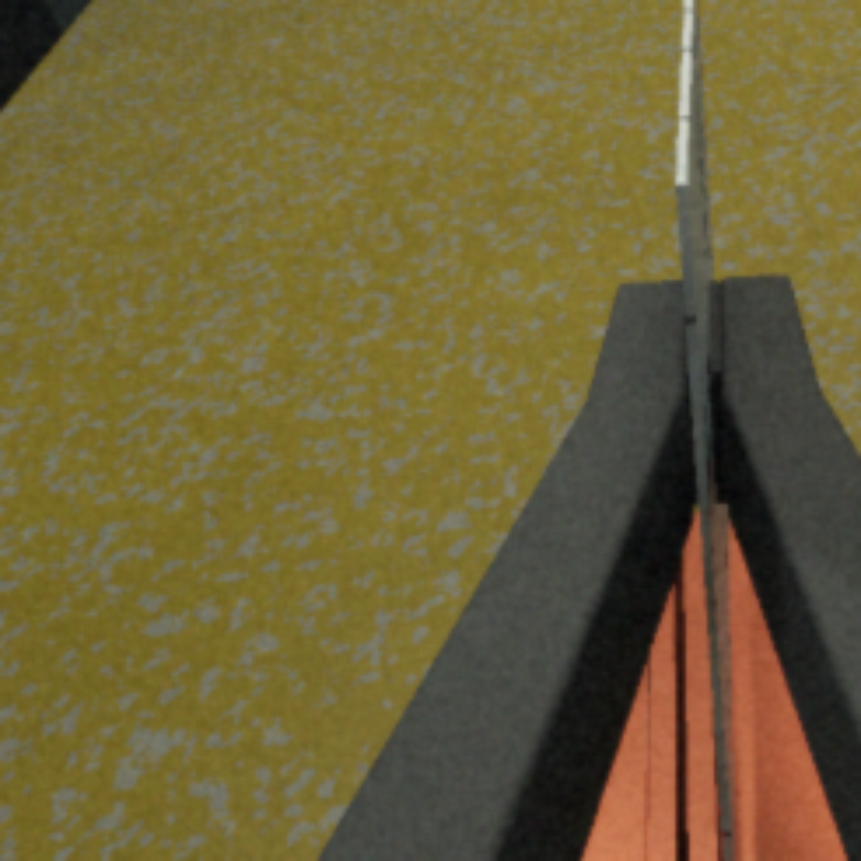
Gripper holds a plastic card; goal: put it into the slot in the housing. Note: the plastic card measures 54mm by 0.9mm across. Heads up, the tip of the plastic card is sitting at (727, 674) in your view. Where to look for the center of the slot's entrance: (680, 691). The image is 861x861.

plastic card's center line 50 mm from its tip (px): (706, 343)
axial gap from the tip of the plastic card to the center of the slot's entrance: 1 mm
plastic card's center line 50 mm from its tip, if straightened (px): (624, 346)
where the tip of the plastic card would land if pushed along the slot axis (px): (729, 680)

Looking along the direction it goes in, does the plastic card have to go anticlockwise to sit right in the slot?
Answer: Yes

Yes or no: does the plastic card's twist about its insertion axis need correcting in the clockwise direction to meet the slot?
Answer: No

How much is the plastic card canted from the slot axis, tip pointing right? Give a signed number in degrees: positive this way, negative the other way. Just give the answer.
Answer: -10

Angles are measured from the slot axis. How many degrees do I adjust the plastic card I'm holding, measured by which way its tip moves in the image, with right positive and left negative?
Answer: 10°

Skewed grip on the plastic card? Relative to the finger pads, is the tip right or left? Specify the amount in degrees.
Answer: 0 degrees

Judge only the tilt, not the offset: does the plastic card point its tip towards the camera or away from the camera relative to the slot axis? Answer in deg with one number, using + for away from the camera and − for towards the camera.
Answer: 4

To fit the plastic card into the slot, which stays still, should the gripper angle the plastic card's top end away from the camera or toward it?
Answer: Angle the top end 4 degrees away from the camera.
